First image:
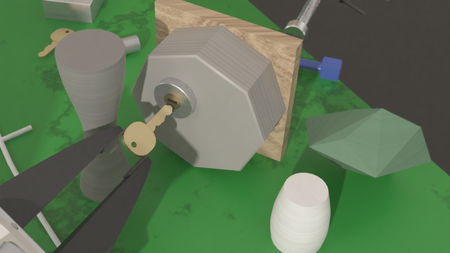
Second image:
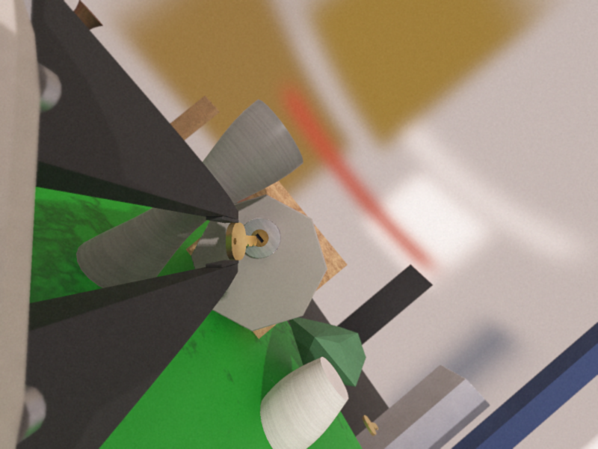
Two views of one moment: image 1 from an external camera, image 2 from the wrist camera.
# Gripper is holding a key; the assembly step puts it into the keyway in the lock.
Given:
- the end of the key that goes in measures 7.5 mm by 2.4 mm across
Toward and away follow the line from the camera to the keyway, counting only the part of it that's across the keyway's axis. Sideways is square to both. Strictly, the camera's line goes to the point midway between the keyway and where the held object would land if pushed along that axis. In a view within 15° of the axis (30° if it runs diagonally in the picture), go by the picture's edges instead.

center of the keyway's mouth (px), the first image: (172, 101)
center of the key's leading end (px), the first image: (170, 107)
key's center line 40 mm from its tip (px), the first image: (135, 142)
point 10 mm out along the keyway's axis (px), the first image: (164, 109)
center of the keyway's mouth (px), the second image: (259, 238)
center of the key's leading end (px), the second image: (255, 241)
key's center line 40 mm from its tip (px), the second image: (234, 241)
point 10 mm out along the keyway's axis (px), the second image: (257, 238)
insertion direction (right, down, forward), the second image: [-0.01, 0.02, 1.00]
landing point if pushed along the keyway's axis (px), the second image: (256, 240)
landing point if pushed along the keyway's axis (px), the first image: (172, 105)
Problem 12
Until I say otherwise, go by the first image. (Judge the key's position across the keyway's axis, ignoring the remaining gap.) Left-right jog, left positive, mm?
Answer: 2 mm
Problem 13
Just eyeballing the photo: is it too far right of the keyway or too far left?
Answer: It's too far right.
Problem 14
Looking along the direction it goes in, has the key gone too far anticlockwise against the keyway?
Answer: No
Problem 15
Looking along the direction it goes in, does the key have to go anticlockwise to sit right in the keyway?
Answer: Yes
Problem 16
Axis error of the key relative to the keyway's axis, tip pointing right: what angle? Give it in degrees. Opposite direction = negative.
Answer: +2.8
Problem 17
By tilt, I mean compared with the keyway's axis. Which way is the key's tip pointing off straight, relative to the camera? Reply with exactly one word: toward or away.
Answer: toward
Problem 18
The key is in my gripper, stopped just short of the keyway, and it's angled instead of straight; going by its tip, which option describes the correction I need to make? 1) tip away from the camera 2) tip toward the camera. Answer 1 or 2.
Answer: 1
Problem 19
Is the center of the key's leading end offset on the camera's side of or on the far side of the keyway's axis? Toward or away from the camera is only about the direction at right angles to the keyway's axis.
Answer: far side
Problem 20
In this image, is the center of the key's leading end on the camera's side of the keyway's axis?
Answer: no
